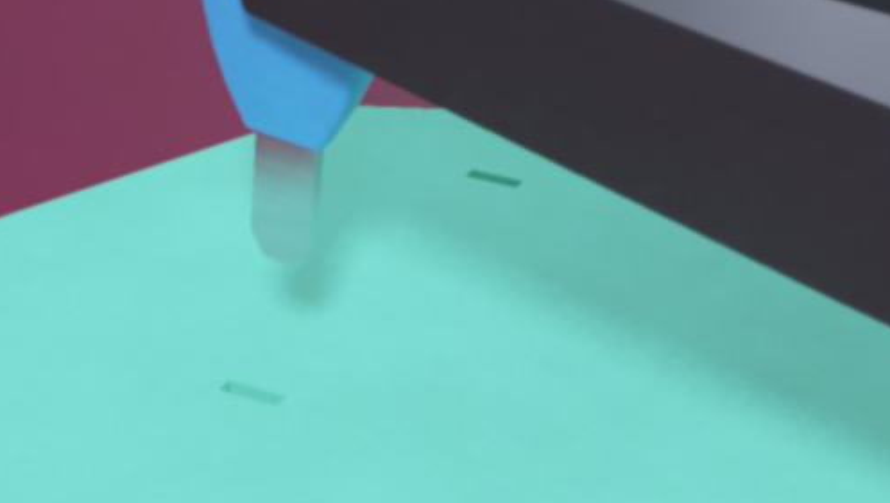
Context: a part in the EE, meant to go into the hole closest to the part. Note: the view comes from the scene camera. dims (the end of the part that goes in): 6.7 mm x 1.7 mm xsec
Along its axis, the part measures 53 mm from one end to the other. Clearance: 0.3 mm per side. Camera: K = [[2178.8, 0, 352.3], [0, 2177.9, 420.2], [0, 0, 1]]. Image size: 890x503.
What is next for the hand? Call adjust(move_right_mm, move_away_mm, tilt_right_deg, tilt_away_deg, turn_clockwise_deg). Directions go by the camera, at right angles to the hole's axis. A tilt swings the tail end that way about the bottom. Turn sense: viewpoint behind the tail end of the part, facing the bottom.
adjust(-3.5, 7.2, -4, 5, 0)
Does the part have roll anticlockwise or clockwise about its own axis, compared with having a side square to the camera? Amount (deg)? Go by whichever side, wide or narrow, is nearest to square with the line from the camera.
28° clockwise
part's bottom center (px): [282, 259]
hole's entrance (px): [252, 393]
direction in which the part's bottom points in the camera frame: [-0.07, 0.80, 0.60]
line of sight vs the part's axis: 57°
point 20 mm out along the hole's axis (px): [246, 225]
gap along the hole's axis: 19.8 mm
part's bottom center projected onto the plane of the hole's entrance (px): [287, 428]
